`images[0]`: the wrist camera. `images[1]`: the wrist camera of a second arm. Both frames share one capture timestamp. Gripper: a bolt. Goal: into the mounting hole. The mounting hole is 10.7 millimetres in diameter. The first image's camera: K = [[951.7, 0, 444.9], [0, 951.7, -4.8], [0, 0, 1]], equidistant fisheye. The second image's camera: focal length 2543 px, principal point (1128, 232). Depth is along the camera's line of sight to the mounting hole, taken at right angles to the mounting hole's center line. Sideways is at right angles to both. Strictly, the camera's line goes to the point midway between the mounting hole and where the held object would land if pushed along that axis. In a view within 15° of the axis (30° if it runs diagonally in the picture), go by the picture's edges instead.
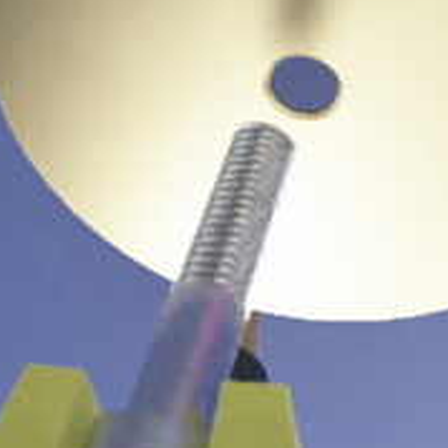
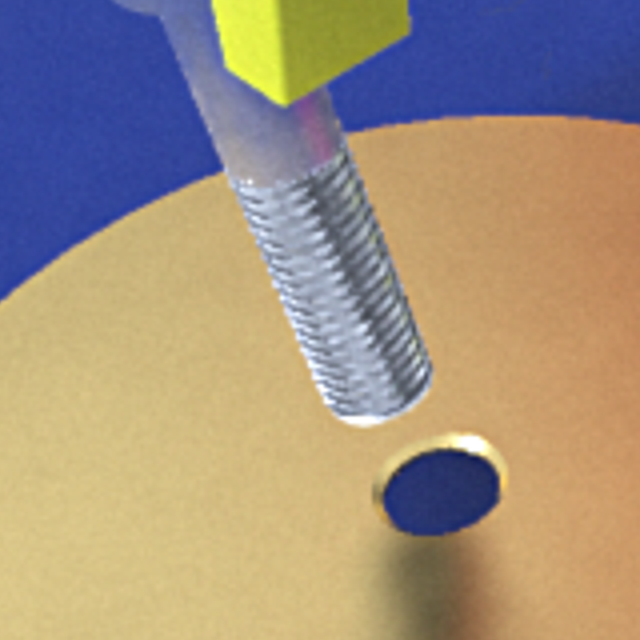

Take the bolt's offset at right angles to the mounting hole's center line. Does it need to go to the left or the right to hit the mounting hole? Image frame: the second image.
right

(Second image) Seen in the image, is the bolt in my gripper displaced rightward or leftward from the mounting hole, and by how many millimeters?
Leftward, 3 mm

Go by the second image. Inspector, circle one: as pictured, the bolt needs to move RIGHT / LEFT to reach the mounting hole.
Right

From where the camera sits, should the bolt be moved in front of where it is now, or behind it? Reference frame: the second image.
in front

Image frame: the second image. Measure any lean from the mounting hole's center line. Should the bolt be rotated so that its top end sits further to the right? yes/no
yes

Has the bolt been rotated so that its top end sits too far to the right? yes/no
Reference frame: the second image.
no

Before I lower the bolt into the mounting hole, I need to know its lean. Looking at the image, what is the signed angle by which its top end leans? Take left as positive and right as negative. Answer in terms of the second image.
5°
